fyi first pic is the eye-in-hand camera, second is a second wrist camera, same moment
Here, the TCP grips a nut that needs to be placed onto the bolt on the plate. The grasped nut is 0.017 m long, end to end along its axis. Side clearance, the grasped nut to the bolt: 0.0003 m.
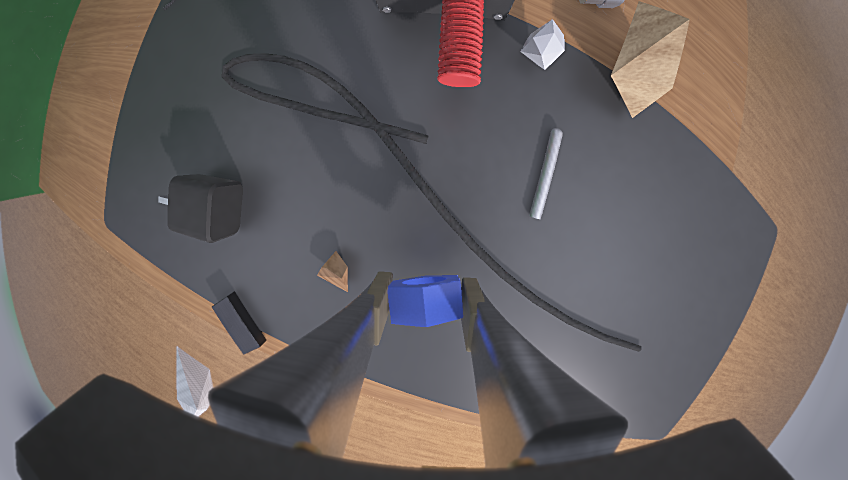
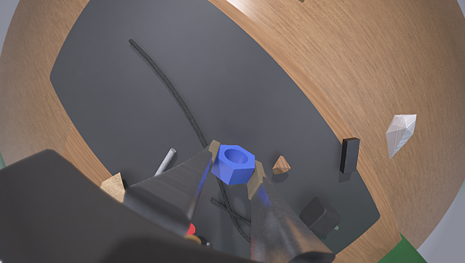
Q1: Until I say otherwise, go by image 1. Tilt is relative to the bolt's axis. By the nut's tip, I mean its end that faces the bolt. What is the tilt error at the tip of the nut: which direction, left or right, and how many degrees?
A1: Left, 10°
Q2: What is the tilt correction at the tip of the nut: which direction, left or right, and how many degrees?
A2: Right, 10°
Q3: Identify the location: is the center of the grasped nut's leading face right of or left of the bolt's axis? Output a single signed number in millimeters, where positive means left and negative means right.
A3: 9.3
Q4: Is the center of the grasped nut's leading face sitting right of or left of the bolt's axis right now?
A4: left
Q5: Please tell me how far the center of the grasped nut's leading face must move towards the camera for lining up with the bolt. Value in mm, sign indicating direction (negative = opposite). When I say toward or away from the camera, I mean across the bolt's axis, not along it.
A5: -3.5
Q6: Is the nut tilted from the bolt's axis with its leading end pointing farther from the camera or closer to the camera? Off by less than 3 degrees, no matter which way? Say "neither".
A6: farther
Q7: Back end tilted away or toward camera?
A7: toward
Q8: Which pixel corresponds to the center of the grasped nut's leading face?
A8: (424, 280)
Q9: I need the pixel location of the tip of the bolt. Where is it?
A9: (458, 81)
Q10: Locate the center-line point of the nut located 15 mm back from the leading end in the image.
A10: (427, 311)
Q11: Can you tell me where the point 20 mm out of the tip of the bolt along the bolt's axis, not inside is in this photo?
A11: (456, 124)
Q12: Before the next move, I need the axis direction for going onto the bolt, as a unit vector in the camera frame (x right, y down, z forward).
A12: [0.07, -0.98, -0.21]
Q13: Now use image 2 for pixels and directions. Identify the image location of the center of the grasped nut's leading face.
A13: (230, 171)
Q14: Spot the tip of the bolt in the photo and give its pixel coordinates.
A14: (187, 227)
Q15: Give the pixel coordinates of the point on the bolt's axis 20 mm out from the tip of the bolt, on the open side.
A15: (193, 217)
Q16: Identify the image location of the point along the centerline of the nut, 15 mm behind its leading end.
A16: (235, 157)
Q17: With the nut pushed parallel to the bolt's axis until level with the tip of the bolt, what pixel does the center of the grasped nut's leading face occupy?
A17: (194, 232)
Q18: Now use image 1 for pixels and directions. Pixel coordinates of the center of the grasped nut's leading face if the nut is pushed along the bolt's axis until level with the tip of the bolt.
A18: (437, 78)
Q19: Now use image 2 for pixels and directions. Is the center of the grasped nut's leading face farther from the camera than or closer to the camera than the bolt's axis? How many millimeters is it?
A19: closer, 1.9 mm
